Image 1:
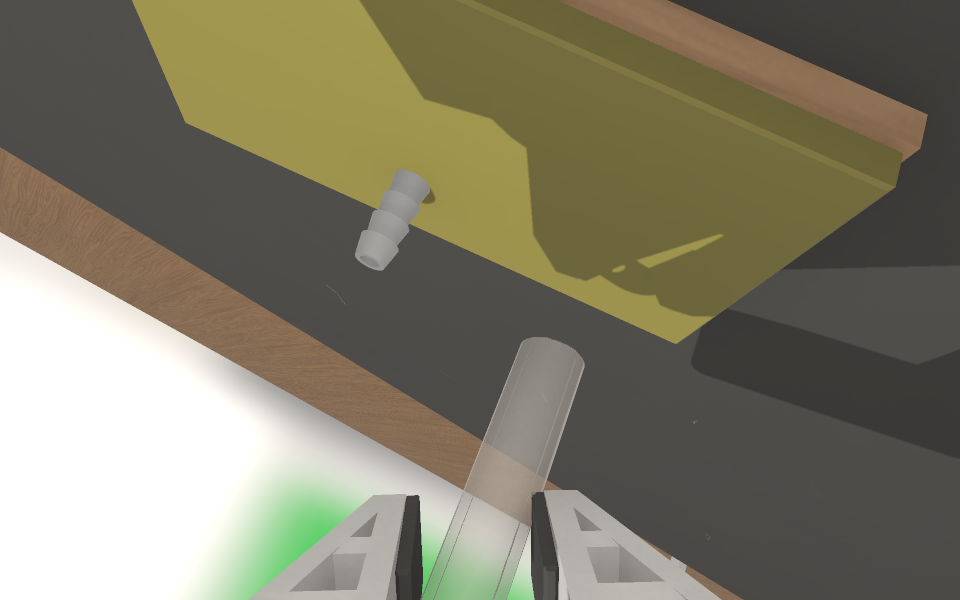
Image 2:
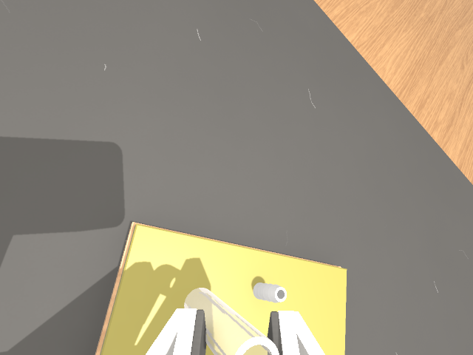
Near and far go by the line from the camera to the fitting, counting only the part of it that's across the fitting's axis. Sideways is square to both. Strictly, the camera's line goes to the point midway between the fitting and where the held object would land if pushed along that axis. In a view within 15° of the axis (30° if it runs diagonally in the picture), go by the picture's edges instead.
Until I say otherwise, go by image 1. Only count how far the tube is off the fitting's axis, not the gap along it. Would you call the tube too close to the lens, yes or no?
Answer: Yes
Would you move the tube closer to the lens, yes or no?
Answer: No
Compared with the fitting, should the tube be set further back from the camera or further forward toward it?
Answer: Further back
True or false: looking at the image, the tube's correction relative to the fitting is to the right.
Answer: False
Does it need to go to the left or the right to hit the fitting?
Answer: left
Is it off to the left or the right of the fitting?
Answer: right
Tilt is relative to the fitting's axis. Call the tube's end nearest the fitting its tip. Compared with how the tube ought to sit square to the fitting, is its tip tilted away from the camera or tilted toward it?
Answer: Away from the camera
